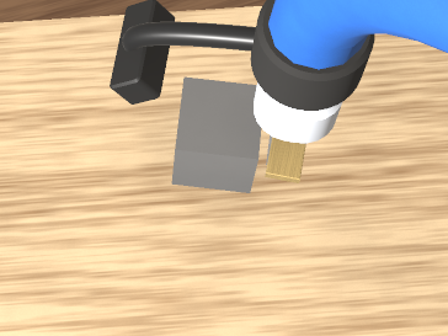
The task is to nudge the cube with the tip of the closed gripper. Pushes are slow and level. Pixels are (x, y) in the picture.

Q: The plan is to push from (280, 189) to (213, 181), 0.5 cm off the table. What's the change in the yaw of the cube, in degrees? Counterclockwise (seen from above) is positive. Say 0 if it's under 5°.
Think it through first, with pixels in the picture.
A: In the picture, it goes mostly left.
The center of mass is at (217, 136). Projected to the push's height, it's at (215, 150).
The push's line passes below the center of mass.
Pushing left, below the center of mass, turns it clockwise.
Answer: -33
